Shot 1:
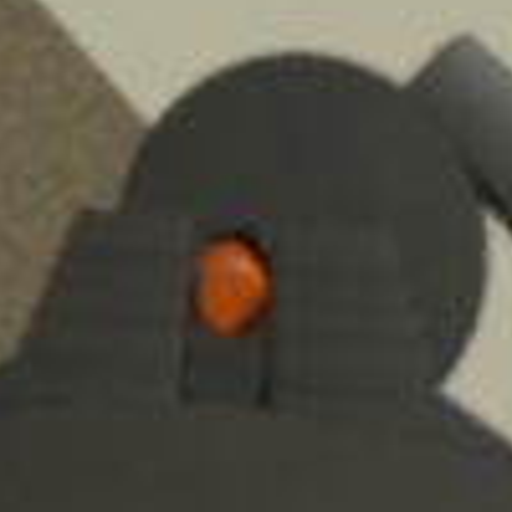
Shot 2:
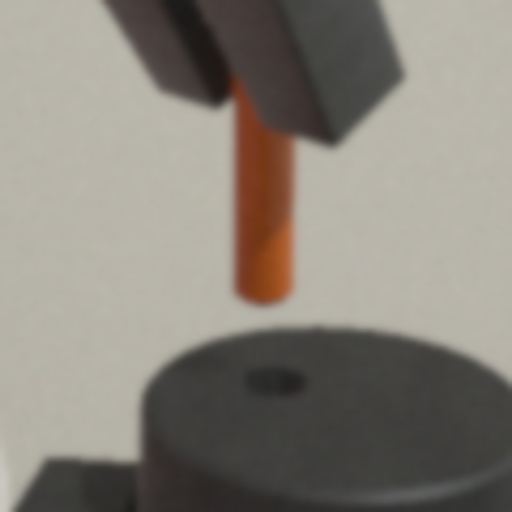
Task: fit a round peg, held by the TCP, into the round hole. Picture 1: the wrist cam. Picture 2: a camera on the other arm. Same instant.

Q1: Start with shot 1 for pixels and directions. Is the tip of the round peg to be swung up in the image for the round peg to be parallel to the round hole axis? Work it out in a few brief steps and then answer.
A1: Tip at (226, 276)
20 mm back along its center line: (228, 292)
If it were straight, that would be at (225, 274)
The difference has a component of 17.4 px down in the image
At about 14.22 px/mm, that's 17.4 / 14.22 = 1.2 mm
Its rear end leans asin(1.2 / 20) = 3° that way, so its tip points up in the image
Final answer: No
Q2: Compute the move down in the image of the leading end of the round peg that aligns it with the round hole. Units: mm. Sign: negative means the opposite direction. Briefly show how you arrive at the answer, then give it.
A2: Tip at (226, 276), round hole at (235, 265)
Gap along the axis ≈ 7.8 mm
Pushed straight in, it lands at (226, 277)
Its miss has a component of 12.2 px down in the image
Scale that way ≈ 11.78 px/mm
Offset = 12.2 / 11.78 = 1.0 mm
Final answer: -1.0
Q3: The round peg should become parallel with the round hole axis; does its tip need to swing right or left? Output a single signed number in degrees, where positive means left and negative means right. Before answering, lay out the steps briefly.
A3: Tip at (226, 276)
20 mm back along its center line: (228, 292)
If it were straight, that would be at (225, 274)
The difference has a component of 3.4 px right
At about 13.25 px/mm, that's 3.4 / 13.25 = 0.3 mm
Its rear end leans asin(0.3 / 20) = 1° that way, so its tip points left
Final answer: -1
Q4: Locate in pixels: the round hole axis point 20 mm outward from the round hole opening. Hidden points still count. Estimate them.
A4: (236, 261)
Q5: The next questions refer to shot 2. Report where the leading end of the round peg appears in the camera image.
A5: (262, 296)
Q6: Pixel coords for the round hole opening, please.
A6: (273, 381)
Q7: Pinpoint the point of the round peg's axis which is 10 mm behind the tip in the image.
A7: (263, 187)
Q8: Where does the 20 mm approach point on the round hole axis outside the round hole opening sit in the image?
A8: (284, 161)
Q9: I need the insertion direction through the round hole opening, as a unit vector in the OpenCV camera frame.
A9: [-0.05, 0.99, 0.11]
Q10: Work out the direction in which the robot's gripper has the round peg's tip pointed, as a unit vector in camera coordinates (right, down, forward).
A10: [-0.02, 0.99, 0.16]
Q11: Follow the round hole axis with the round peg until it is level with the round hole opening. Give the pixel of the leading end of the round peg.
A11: (258, 381)
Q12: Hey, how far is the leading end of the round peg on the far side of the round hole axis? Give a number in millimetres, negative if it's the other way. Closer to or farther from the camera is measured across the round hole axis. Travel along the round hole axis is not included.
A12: -0.1
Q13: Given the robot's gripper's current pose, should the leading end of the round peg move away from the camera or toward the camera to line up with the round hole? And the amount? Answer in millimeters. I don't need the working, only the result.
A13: 0.1 mm away
